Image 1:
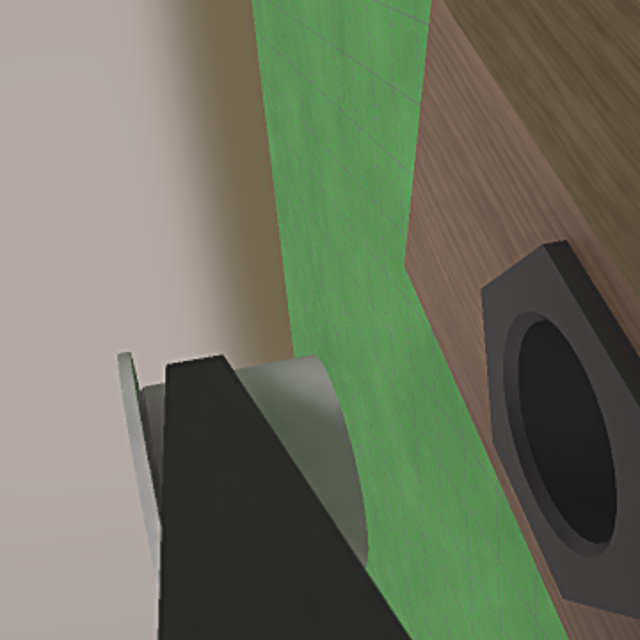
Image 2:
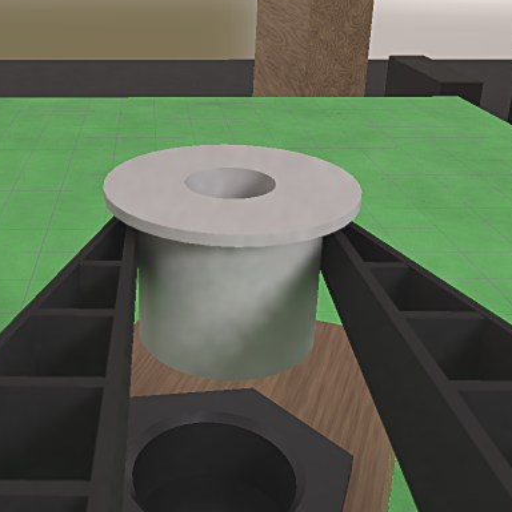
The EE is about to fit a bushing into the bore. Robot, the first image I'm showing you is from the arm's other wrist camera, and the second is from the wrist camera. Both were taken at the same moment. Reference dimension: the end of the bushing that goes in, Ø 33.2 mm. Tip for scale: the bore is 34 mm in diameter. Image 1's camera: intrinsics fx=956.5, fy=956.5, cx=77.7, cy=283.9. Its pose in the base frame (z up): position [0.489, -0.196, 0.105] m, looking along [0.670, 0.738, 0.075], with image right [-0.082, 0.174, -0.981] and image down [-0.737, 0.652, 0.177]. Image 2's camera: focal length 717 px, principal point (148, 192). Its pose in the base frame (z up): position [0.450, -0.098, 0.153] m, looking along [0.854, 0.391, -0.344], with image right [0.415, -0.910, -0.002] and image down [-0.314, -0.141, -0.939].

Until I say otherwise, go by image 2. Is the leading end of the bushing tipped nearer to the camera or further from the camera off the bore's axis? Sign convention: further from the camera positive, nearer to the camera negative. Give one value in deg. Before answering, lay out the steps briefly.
Leading end at (225, 328)
20 mm back along its center line: (228, 233)
If it were straight, that would be at (229, 232)
The difference has a component of 0.8 px nearer to the camera
At about 2.17 px/mm, that's 0.8 / 2.17 = 0.4 mm
Its back end leans asin(0.4 / 20) = 1° that way, so its leading end points further from the camera
Answer: 1
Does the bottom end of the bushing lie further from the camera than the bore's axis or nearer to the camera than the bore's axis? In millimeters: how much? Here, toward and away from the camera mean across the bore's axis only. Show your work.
Image 2: leading end at (225, 328), bore at (213, 467)
Image 1: leading end at (335, 459), bore at (553, 431)
Let g be the gap along the axis, d the offset away from image 2's camera, and s the offset to the right in image 2
s ≈ 1.2 mm
In image 2 it looks 25.2 mm out along the axis: 0.75 g + 0.66 d = 25.2
In image 1 it looks -1.1 mm across the axis (down is positive): -0.68 d - 0.73 s = -1.1
Solving: g = 33.3 mm, d = 0.3 mm
Answer: further, 0.3 mm
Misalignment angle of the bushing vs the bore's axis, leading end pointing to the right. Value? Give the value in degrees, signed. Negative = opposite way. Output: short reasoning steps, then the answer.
Leading end at (225, 328)
20 mm back along its center line: (228, 233)
If it were straight, that would be at (229, 232)
The difference has a component of 0.8 px to the left
At about 5.53 px/mm, that's 0.8 / 5.53 = 0.1 mm
Its back end leans asin(0.1 / 20) = 0° that way
Answer: 0
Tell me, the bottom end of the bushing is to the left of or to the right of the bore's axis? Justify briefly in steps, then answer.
Leading end at (225, 328), bore at (213, 467)
Gap along the axis ≈ 33.1 mm
Pushed straight in, it lands at (219, 467)
Its miss has a component of 6.0 px to the right
Scale that way ≈ 4.85 px/mm
Offset = 6.0 / 4.85 = 1.2 mm
Answer: right
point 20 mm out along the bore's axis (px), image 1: (421, 453)
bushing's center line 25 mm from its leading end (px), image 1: (176, 488)
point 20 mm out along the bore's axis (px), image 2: (216, 386)
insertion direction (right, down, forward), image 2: [0.00, 0.94, 0.34]
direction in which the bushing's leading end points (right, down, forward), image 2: [0.01, 0.93, 0.36]
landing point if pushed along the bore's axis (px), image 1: (552, 424)
